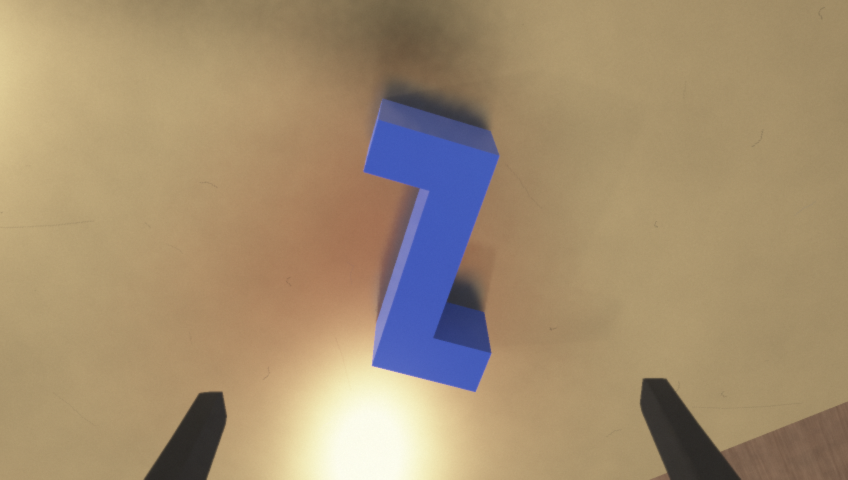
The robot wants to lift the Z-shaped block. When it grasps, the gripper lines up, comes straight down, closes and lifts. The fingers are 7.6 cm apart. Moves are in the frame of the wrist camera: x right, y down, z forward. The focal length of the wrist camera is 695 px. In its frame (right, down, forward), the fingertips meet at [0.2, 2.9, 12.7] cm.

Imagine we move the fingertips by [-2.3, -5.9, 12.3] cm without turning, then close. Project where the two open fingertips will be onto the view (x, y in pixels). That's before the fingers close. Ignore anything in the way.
[258, 159] and [469, 152]

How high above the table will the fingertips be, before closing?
1.6 cm

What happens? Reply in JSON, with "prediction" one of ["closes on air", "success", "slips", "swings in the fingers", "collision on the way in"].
{"prediction": "collision on the way in"}

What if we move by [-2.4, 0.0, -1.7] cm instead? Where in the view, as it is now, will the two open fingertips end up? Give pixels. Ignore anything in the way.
[38, 429] and [520, 415]
